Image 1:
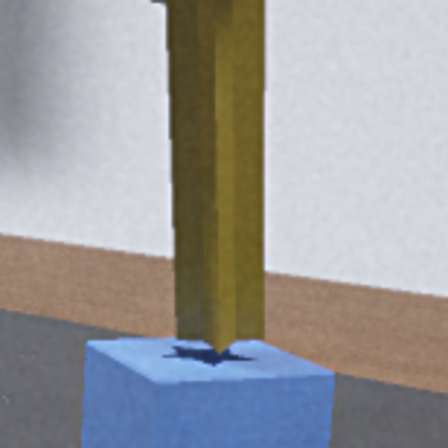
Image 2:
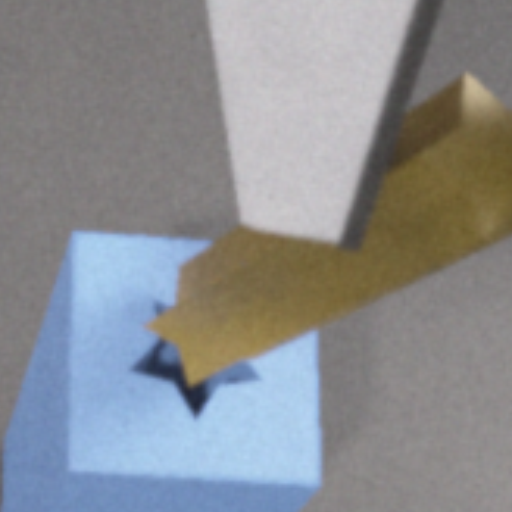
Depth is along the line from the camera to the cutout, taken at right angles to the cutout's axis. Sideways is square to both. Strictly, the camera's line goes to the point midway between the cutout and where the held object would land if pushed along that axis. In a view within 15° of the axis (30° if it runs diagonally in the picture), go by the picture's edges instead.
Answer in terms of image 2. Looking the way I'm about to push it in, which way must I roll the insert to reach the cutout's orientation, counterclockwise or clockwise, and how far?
Counterclockwise, 10°.
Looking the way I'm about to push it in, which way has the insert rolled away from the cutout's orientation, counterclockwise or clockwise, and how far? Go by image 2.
Clockwise, 10°.
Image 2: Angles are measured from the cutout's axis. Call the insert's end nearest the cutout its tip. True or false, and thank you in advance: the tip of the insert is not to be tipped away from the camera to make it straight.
True
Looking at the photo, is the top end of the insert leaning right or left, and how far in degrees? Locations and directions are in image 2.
Right, 13°
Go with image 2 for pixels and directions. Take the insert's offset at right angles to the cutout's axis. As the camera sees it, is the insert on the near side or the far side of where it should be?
the far side
